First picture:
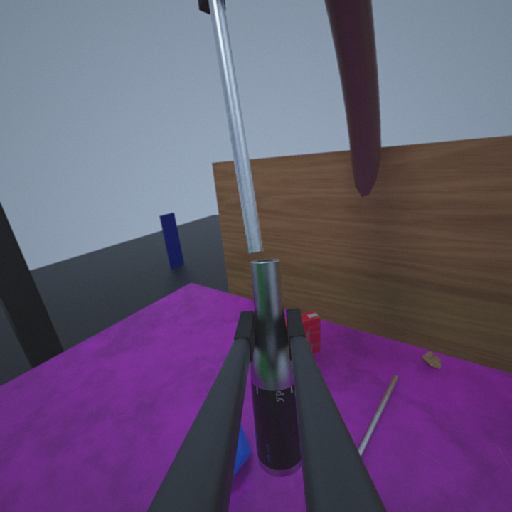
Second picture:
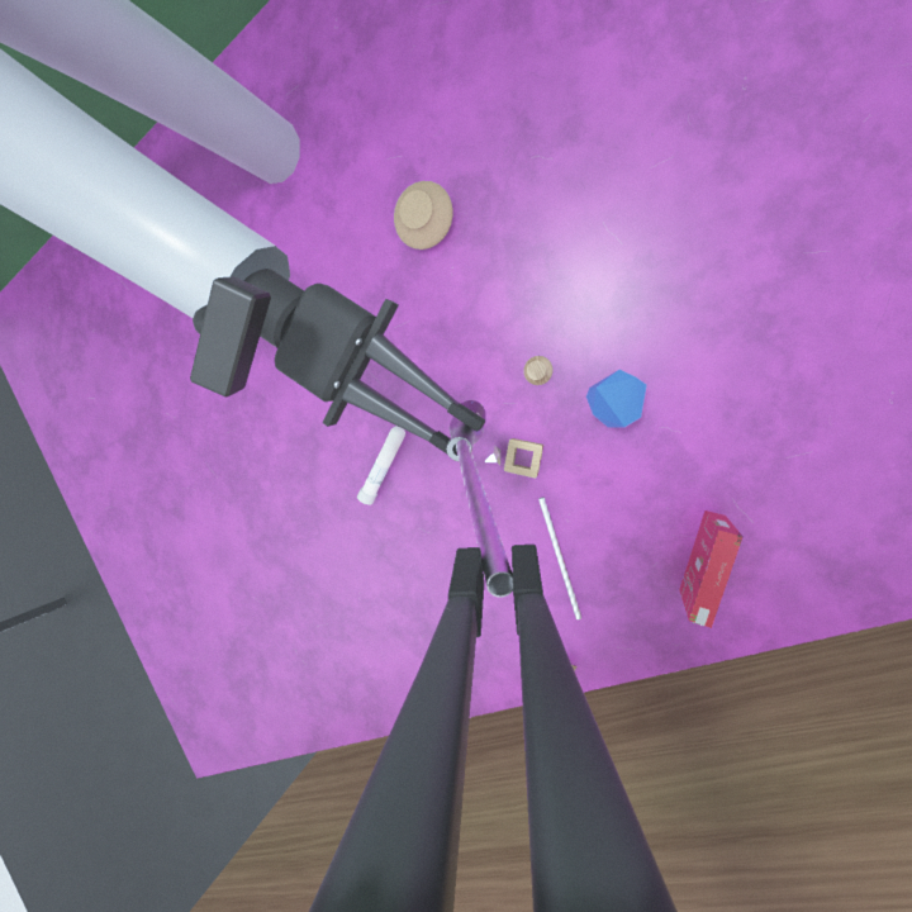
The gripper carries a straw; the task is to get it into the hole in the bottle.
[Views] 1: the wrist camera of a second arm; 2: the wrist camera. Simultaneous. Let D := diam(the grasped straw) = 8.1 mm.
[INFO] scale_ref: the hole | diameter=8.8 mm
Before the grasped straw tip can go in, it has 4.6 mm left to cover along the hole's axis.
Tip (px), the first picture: [256, 252]
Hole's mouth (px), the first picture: [265, 260]
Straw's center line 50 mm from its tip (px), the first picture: [241, 158]
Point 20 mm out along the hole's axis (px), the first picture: [262, 221]
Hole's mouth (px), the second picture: [459, 449]
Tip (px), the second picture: [462, 445]
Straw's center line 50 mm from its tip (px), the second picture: [469, 470]
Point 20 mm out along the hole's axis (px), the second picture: [456, 459]
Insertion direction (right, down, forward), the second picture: [0.10, -0.28, 0.95]
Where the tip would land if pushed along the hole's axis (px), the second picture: [463, 444]
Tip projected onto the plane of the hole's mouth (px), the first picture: [257, 261]

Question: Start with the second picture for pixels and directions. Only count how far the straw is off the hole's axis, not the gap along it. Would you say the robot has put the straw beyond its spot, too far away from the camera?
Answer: No

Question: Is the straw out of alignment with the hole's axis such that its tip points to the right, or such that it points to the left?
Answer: Left

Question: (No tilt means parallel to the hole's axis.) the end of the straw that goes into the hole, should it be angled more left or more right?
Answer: right

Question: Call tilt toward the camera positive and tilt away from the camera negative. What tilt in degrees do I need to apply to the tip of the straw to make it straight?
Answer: +3°

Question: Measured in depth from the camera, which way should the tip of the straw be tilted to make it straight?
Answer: Toward the camera

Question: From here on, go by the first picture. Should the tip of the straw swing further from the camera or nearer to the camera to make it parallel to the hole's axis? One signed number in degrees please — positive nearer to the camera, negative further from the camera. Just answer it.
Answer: -7

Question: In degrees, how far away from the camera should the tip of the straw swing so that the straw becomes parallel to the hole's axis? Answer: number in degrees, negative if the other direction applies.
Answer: 7
